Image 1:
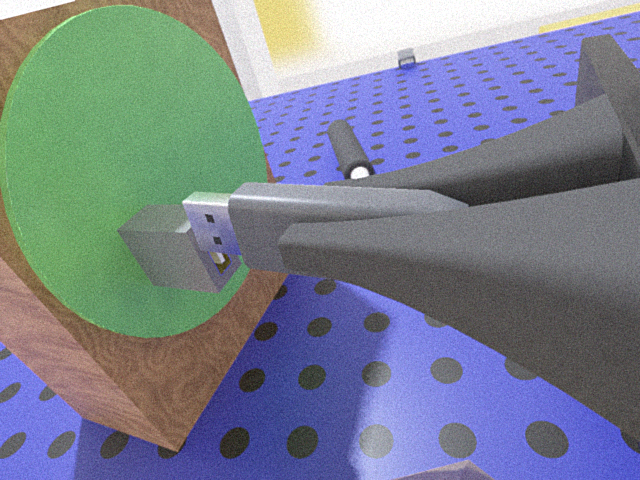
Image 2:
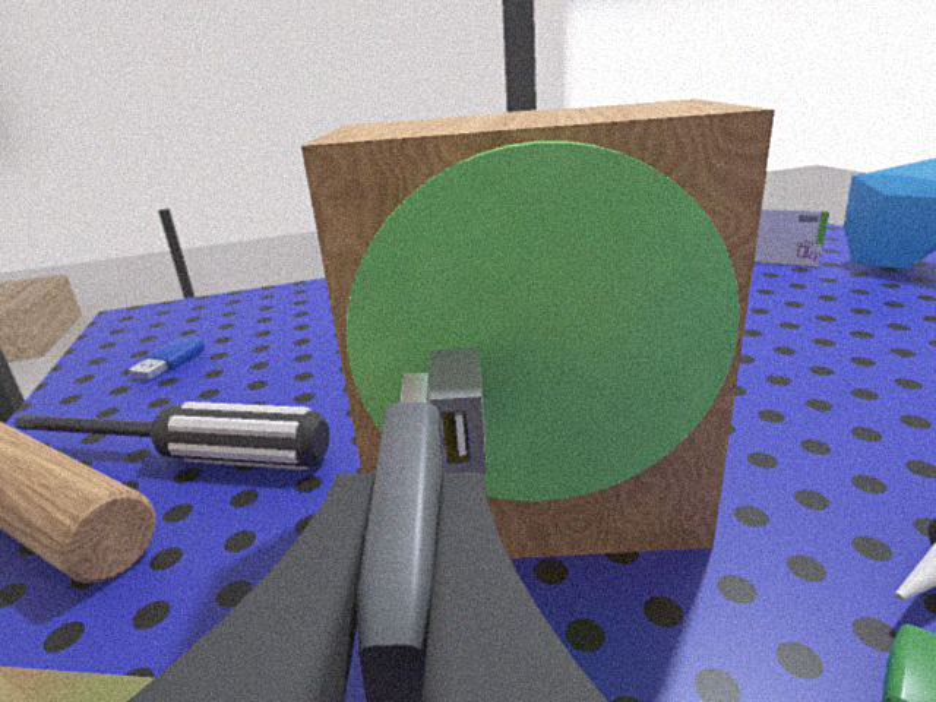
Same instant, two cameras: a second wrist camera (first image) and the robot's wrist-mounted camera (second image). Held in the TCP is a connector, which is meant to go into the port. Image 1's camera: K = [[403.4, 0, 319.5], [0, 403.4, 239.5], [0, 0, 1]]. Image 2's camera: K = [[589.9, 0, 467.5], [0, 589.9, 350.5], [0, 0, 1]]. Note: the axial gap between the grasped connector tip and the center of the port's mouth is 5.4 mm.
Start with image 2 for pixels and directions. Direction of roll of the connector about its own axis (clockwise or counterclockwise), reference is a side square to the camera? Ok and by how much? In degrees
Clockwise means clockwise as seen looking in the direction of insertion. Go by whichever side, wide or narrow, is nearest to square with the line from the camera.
Counterclockwise, 7 degrees

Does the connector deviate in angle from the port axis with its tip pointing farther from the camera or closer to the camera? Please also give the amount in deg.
Closer, 5 degrees

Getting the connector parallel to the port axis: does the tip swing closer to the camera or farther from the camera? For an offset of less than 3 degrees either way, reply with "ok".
Farther

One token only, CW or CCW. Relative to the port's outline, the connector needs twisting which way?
CCW

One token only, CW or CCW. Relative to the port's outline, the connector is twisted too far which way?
CW

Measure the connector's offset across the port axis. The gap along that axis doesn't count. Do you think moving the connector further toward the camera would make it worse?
Yes

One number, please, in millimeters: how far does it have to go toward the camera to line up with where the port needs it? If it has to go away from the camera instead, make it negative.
-11 mm

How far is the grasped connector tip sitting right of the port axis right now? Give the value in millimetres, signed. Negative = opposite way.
-8

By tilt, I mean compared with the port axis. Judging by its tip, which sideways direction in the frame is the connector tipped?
Left

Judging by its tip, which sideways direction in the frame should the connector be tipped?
Right
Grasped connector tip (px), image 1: [197, 221]
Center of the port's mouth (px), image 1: [216, 249]
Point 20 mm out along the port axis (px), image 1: [287, 253]
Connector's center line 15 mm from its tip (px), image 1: [259, 227]
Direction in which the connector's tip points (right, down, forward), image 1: [-0.92, -0.09, 0.38]
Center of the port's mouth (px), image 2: [456, 438]
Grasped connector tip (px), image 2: [417, 399]
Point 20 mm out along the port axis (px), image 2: [453, 504]
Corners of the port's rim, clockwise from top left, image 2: [441, 412], [466, 411], [470, 462], [446, 464]
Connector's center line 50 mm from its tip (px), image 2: [395, 657]
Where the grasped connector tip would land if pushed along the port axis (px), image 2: [420, 385]
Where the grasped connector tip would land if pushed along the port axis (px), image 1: [177, 221]

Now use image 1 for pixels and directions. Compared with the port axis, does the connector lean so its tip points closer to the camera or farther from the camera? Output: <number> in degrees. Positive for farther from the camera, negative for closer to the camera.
-4

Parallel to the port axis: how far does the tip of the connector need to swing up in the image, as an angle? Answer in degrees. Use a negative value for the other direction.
-3

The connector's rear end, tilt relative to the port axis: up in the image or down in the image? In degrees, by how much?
Down, 3 degrees
